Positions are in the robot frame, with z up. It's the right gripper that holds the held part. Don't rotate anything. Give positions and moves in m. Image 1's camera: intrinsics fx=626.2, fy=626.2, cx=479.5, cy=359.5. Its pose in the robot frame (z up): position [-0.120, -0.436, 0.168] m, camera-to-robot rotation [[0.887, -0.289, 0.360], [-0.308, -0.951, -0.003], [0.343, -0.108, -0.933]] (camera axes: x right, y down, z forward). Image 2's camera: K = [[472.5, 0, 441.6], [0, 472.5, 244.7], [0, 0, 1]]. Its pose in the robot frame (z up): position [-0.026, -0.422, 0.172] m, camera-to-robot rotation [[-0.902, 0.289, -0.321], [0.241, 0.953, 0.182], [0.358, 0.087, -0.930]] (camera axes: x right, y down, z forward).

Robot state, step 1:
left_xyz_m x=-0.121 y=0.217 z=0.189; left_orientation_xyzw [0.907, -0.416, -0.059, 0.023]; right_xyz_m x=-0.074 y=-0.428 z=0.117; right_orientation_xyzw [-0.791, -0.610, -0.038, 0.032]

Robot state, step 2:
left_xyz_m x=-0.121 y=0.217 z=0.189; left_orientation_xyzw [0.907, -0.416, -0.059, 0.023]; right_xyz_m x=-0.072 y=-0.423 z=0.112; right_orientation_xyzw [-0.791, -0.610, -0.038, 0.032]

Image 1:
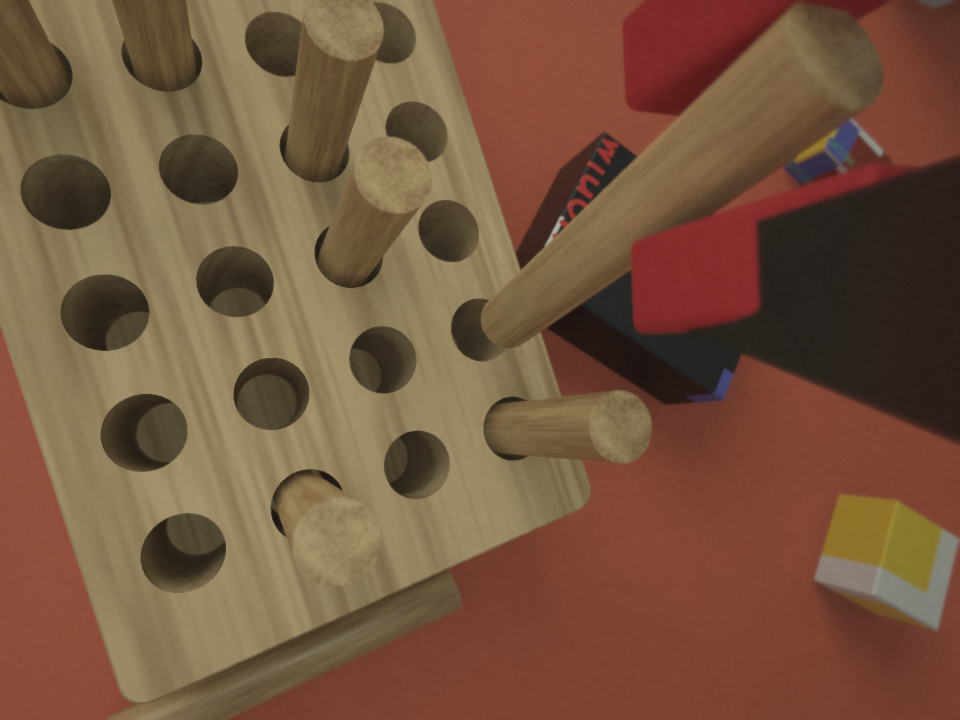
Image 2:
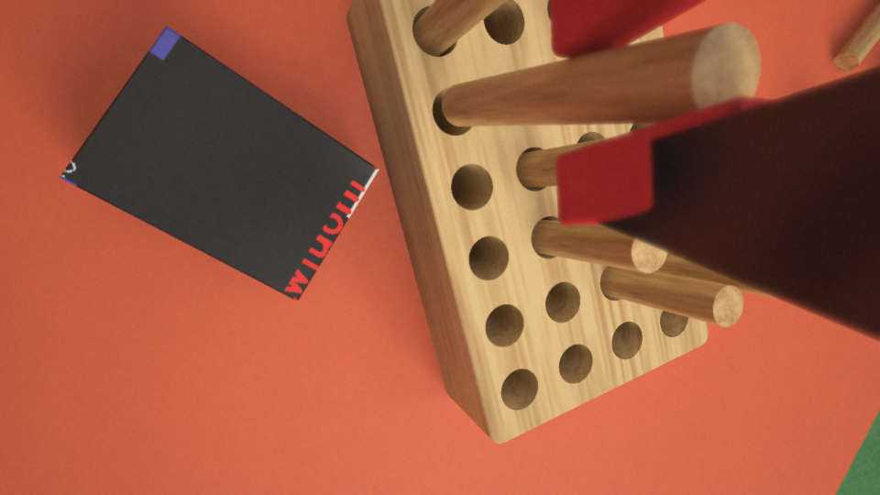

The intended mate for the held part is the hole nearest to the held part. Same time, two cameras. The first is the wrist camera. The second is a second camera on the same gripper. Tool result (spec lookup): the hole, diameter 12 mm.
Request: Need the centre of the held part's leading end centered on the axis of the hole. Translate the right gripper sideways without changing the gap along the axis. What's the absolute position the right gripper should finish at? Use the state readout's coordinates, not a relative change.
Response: x=-0.074 y=-0.423 z=0.112

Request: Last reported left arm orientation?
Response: [0.907, -0.416, -0.059, 0.023]

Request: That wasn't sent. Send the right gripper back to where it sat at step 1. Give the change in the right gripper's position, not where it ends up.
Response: x=-0.002 y=-0.005 z=0.005

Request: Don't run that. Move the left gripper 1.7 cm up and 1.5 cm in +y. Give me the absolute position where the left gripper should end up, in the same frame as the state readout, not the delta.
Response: x=-0.121 y=0.232 z=0.206
